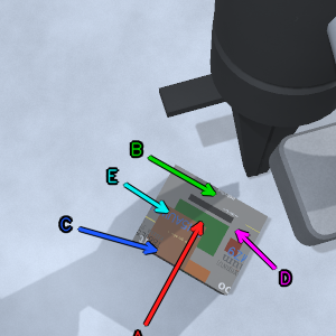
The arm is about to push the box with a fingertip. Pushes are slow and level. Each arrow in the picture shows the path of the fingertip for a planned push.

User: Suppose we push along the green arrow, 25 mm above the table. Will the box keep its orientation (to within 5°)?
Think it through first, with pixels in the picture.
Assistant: The push goes from (150, 157) to (213, 193).
In the picture, it goes mostly right.
The center of mass is at (198, 230).
The push's line passes above the center of mass.
Pushing right, above the center of mass, turns it clockwise.
Answer: No.
